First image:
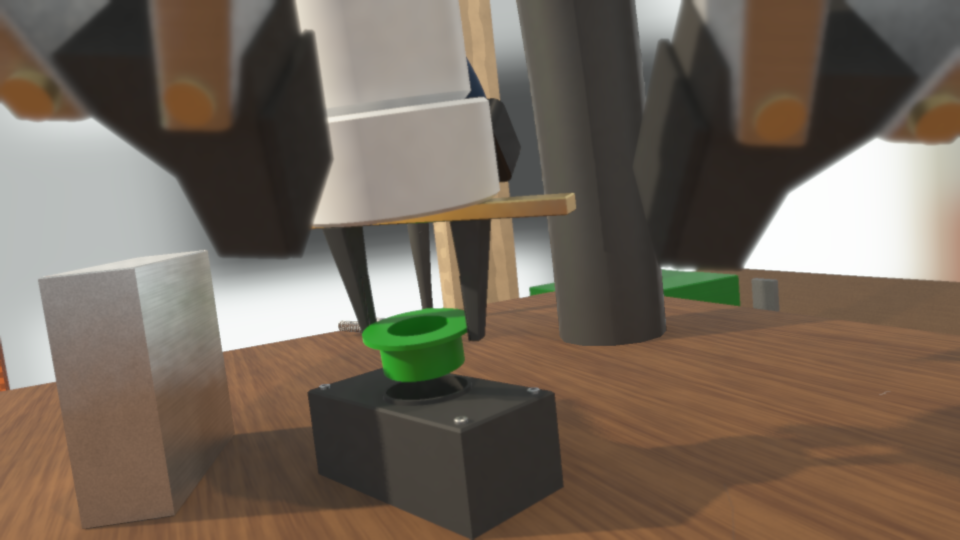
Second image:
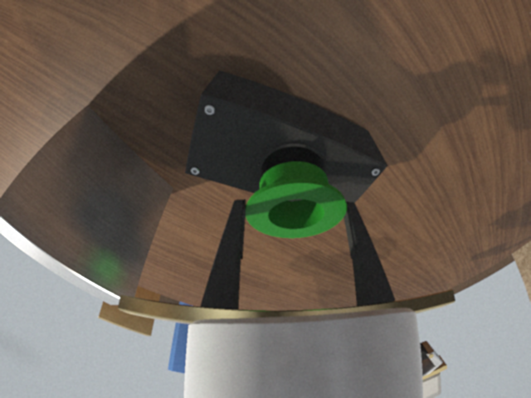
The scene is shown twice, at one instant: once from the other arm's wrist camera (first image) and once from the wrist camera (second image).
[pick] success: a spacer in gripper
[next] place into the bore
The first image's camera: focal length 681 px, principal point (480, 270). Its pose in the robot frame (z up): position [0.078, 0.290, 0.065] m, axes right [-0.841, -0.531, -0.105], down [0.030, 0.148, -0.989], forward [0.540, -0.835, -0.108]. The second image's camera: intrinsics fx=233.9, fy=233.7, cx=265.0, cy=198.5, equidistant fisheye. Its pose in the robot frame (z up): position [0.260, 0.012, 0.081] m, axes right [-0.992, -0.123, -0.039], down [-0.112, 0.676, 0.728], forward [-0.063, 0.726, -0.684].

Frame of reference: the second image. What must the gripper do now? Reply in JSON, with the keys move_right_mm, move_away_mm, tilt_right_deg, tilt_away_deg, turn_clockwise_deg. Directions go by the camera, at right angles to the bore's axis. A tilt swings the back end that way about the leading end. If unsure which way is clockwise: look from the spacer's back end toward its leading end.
{"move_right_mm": 0.1, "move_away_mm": 0.0, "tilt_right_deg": -1, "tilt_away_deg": -7, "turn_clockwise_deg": 0}
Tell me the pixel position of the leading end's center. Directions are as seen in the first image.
(424, 364)
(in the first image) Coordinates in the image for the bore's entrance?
(427, 387)
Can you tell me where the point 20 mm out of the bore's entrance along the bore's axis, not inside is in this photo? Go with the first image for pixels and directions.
(421, 337)
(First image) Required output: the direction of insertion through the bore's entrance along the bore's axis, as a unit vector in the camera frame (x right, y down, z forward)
[0.11, 0.99, 0.11]
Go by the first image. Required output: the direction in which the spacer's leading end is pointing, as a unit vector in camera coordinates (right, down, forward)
[0.13, 0.96, 0.23]
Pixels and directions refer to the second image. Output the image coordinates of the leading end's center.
(294, 185)
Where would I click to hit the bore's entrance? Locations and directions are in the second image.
(293, 173)
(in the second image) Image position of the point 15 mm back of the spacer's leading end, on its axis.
(296, 213)
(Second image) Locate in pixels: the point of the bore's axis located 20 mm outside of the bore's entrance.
(295, 203)
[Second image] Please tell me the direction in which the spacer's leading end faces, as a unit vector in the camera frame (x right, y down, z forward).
[0.01, -0.81, 0.59]
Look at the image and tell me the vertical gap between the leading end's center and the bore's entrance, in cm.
0.90 cm
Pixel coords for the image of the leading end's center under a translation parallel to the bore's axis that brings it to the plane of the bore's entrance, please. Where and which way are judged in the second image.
(293, 173)
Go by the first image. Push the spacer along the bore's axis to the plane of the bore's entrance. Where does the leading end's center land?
(427, 387)
